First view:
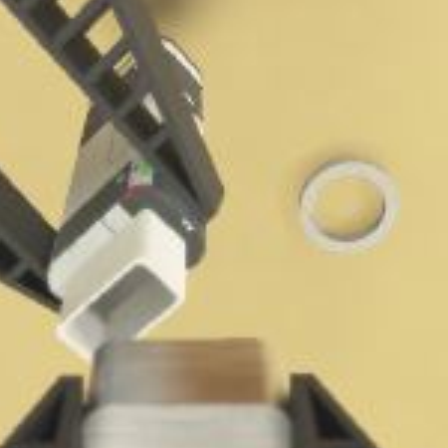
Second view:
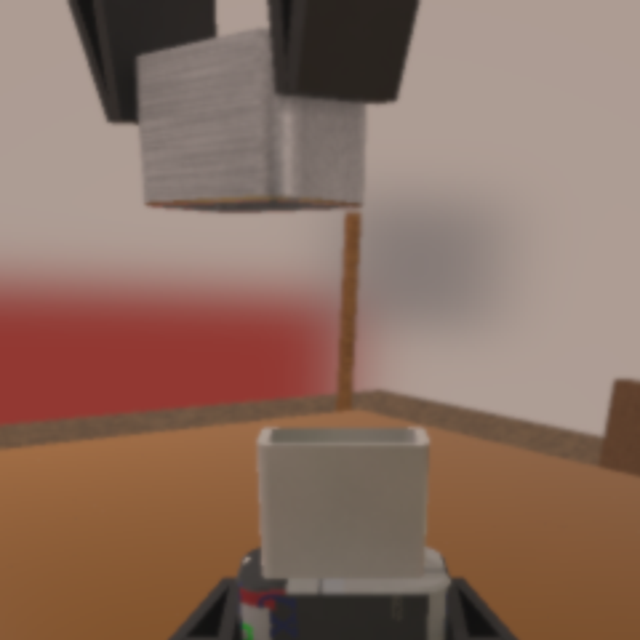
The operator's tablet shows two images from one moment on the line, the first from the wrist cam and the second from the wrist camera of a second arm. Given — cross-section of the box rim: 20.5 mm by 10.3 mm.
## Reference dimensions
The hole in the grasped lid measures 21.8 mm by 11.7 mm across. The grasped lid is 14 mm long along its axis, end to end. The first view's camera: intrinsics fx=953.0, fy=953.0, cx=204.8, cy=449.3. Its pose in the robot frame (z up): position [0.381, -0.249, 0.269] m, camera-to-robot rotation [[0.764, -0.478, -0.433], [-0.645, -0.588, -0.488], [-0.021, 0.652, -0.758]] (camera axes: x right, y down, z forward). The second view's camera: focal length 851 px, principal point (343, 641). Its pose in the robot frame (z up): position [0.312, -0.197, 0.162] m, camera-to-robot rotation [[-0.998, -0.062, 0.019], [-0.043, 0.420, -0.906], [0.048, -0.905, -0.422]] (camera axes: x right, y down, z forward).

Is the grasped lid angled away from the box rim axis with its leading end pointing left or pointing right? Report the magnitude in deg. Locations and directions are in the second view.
Left, 1°

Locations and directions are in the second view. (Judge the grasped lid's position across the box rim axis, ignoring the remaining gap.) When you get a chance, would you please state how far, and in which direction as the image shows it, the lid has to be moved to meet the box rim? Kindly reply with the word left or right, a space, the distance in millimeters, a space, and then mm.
right 10 mm

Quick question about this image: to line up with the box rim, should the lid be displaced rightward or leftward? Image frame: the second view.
It should be displaced rightward.

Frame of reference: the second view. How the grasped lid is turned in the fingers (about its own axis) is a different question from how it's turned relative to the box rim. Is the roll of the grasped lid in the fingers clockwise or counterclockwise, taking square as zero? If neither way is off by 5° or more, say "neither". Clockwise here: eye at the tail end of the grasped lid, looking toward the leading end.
neither

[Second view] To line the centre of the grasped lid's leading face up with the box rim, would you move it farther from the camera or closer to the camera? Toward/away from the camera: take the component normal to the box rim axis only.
Closer

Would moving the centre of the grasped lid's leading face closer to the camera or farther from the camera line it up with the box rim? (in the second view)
Closer

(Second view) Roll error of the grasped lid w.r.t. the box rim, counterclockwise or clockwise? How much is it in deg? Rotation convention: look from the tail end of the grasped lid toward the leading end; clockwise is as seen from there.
Clockwise, 43°

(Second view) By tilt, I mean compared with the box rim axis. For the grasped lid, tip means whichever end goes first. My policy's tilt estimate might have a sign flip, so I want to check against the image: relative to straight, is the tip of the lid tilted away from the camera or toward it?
The tip is tilted toward the camera.

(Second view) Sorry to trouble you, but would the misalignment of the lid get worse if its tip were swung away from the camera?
No
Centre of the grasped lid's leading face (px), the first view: (187, 384)
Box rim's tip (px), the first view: (120, 314)
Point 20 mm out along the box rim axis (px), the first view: (111, 386)
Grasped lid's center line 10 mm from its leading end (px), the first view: (187, 431)
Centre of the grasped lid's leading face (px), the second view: (251, 207)
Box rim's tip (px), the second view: (343, 435)
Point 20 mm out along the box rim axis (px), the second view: (343, 255)
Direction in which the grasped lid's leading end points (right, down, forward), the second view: [-0.02, 0.92, 0.40]
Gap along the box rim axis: 25 mm
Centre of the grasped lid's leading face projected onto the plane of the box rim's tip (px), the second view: (260, 428)
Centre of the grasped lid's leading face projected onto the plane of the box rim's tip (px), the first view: (187, 292)
